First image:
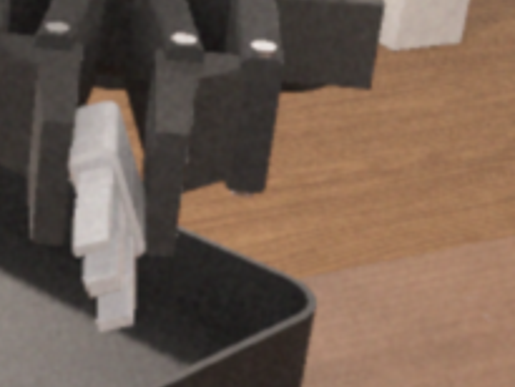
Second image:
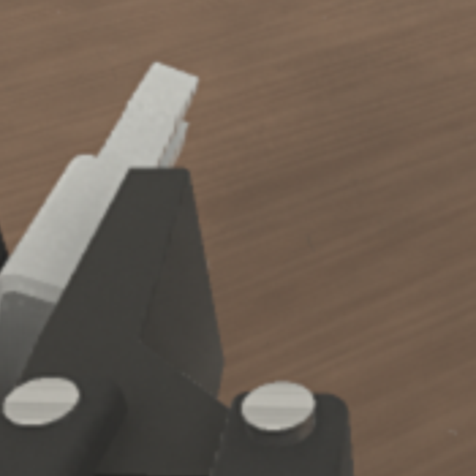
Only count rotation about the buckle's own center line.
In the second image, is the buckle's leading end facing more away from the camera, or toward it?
away
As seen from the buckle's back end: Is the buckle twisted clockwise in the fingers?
yes
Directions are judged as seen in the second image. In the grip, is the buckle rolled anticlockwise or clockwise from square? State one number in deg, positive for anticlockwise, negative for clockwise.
-21.2
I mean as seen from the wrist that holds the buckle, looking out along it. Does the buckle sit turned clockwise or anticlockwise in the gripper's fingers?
clockwise
